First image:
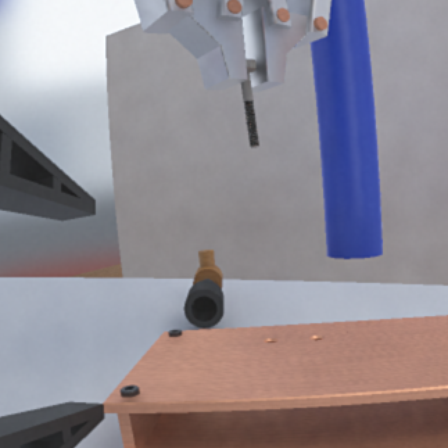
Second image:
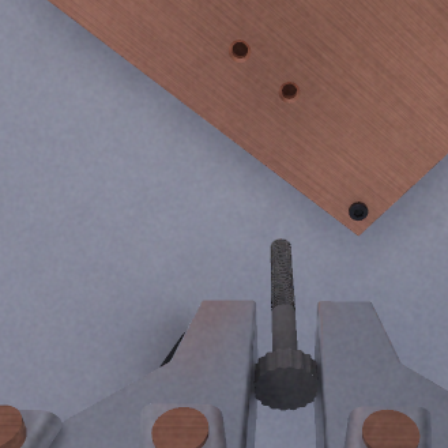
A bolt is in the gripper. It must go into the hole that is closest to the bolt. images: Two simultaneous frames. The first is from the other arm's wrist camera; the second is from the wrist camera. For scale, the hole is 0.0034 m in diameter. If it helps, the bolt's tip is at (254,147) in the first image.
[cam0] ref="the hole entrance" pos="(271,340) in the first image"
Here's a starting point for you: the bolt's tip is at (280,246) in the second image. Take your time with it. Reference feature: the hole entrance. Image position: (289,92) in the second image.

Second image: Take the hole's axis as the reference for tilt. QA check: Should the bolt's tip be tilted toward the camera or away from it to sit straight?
The tip should be tilted 3° away from the camera.
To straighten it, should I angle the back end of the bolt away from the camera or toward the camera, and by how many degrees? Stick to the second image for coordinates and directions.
Toward the camera, 3 degrees
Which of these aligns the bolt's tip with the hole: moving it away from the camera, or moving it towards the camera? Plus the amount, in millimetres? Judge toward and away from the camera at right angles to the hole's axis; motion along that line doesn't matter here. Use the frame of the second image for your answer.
Towards, 3 mm
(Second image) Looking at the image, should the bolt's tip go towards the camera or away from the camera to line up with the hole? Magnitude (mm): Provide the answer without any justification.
Towards, 3 mm
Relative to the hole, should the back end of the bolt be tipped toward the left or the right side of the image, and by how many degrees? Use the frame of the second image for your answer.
Toward the left side, 2 degrees
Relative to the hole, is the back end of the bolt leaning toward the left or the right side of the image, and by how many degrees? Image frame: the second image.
Toward the right side, 2 degrees
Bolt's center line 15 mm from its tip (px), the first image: (247,96)
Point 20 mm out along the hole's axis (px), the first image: (266,273)
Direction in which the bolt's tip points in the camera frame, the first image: [0.13, 0.97, 0.21]
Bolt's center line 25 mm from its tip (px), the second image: (286,385)
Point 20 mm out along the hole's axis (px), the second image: (289,128)
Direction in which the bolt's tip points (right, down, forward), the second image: [-0.03, -0.61, 0.79]
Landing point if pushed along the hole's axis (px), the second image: (284,105)
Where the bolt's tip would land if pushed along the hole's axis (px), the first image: (268,337)
